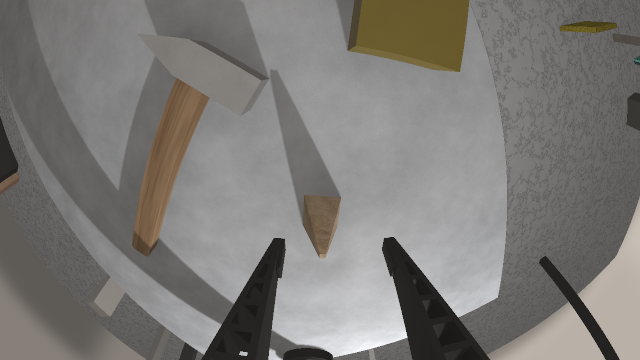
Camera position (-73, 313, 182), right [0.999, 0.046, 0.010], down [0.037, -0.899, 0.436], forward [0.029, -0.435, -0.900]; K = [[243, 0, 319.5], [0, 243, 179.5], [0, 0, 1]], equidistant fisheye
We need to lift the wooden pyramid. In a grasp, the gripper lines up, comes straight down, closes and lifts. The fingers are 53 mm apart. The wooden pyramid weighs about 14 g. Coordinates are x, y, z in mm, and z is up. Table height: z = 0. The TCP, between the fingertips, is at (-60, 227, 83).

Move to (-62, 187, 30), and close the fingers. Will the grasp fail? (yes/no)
no

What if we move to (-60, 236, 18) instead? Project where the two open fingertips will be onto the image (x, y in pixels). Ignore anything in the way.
(294, 177) and (365, 178)

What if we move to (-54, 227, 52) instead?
(299, 212) and (380, 212)

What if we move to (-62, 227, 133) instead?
(267, 324) and (401, 321)

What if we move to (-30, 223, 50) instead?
(336, 217) and (411, 215)

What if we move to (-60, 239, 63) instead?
(288, 205) and (378, 205)

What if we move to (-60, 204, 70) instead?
(288, 257) and (371, 257)

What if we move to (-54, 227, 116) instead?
(291, 293) and (409, 288)

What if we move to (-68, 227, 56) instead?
(277, 215) and (361, 215)
